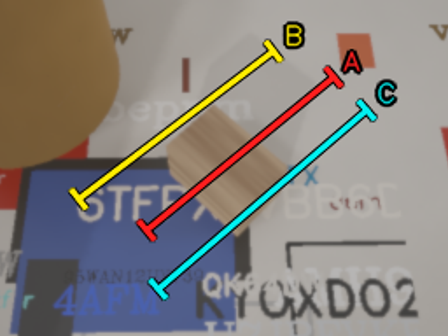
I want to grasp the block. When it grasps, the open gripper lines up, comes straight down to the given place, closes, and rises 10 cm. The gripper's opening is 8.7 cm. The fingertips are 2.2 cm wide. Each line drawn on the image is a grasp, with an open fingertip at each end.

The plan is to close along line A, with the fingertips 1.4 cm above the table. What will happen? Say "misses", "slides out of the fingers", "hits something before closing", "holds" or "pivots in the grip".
holds
